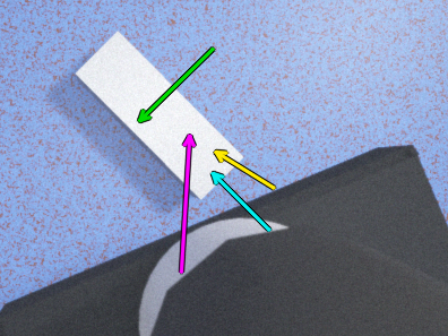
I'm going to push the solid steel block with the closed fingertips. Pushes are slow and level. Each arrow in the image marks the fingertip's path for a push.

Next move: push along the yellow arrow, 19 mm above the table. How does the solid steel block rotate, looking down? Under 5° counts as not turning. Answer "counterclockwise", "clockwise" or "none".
none
